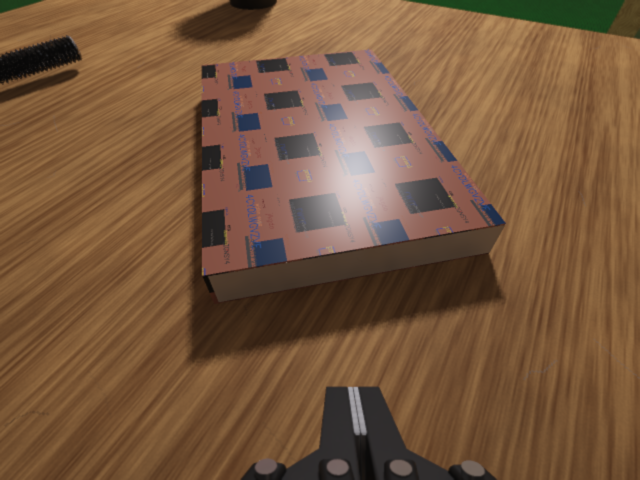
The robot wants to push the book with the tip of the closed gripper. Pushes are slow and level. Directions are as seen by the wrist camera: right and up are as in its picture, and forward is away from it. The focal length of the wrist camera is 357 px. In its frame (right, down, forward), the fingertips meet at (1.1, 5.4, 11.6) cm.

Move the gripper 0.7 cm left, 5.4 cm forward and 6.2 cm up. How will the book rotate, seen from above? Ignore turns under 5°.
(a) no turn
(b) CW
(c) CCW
a

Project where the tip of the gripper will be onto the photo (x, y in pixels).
(326, 223)

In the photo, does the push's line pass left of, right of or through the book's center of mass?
Through it
